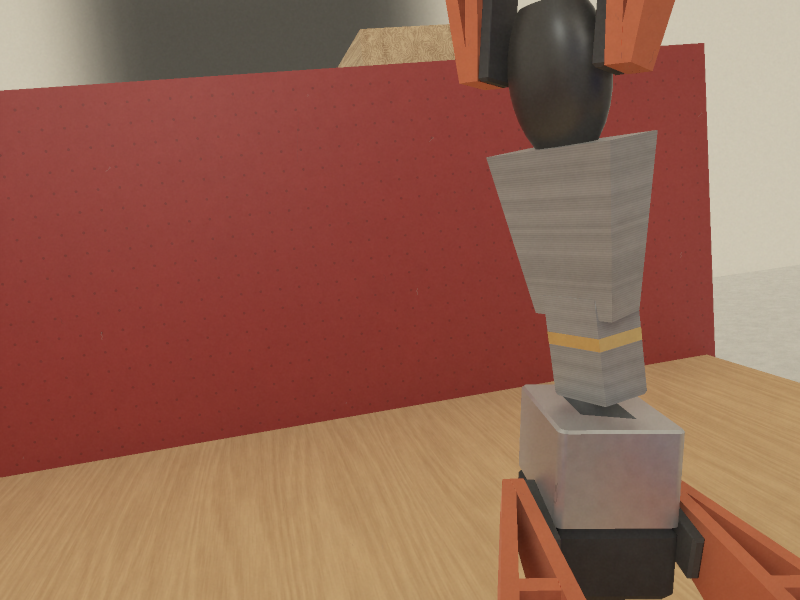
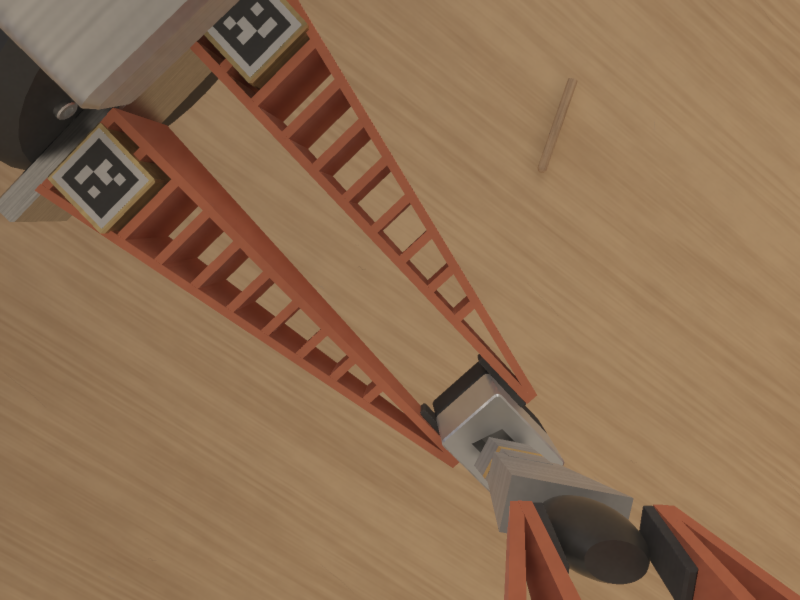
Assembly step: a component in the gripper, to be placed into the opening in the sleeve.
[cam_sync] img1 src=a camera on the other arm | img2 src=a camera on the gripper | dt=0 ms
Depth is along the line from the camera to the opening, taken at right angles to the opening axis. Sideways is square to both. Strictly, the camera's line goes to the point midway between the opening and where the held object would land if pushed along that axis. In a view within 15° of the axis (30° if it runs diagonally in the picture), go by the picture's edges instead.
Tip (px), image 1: (594, 393)
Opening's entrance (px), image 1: (594, 404)
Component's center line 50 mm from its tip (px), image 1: (553, 34)
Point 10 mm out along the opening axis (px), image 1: (598, 338)
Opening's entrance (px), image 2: (503, 453)
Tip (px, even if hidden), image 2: (504, 455)
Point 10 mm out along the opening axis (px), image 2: (513, 475)
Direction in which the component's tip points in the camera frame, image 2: [-0.12, -0.04, 0.99]
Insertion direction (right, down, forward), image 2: [-0.04, -0.23, 0.97]
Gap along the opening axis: 2 mm
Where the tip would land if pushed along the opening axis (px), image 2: (503, 451)
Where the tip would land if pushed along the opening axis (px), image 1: (594, 405)

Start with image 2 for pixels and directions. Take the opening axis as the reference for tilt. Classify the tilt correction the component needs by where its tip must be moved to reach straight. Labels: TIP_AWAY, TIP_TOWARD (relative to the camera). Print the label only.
TIP_TOWARD

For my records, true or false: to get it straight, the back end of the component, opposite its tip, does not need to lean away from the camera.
False

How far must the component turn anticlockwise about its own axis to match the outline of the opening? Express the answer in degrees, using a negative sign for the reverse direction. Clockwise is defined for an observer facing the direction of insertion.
-33

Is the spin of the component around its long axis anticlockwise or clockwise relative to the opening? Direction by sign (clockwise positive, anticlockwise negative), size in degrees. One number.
-33

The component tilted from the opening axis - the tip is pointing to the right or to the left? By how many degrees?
Left, 9 degrees

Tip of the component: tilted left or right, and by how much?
Left by 9°

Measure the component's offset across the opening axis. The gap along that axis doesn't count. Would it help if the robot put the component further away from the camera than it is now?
Yes

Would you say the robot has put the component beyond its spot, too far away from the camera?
No
